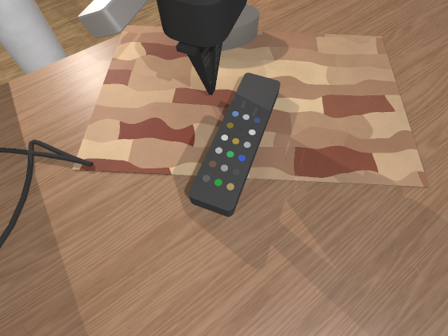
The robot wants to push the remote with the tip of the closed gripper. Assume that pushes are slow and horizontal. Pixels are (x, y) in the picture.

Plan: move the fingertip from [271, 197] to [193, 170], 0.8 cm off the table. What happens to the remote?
It slides, and turns clockwise by about 30° (seen from above).
